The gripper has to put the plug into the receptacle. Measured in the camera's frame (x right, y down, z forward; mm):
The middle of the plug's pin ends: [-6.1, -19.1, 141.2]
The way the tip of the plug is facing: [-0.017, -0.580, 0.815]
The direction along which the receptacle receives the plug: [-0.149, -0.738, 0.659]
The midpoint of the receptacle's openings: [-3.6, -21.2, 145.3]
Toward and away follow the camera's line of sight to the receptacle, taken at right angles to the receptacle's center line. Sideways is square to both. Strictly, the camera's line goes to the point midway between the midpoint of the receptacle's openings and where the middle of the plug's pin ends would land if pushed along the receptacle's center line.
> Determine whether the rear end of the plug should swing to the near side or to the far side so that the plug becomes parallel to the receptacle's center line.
far side
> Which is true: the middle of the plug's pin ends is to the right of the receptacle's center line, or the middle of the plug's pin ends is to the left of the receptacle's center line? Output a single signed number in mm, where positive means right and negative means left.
-2.9
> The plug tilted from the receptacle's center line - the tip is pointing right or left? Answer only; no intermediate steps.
right
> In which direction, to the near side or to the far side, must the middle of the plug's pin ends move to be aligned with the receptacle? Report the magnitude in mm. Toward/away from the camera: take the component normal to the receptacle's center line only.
2.0 mm to the far side
